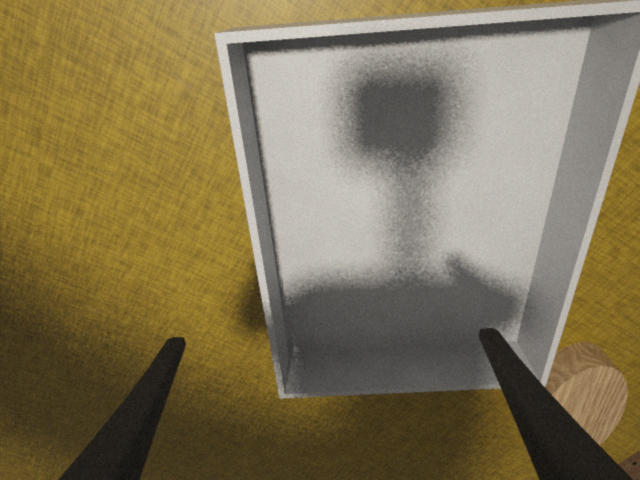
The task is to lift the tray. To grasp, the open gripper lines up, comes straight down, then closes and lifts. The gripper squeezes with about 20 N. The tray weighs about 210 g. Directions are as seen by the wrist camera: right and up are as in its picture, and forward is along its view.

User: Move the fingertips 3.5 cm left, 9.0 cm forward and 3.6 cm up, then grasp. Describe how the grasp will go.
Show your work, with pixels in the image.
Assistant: Open fingertips: (175, 238) and (354, 232)
Their height above the table: 2.1 cm
Way in: clear.
The fingers overlap it by 1.9 cm from their tips.
Width at the pads: 0.3 cm
Once gripped, the pads press on it head-on.
Weight: about 210 g
Center of mass: (409, 226), 8.6 cm horizontally from the middle of where it's gripped
The pads can hold that.
Answer: It's held firmly, and lifts cleanly.

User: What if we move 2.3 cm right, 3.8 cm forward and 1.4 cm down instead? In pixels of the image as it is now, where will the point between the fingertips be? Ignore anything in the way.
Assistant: (380, 347)

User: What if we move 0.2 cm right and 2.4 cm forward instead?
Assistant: (334, 322)

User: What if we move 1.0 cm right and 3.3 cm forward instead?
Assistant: (352, 318)

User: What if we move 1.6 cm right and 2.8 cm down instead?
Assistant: (378, 417)

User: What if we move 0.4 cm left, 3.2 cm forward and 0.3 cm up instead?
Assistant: (319, 312)

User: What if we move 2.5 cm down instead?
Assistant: (331, 408)

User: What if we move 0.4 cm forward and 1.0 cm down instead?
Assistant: (330, 363)
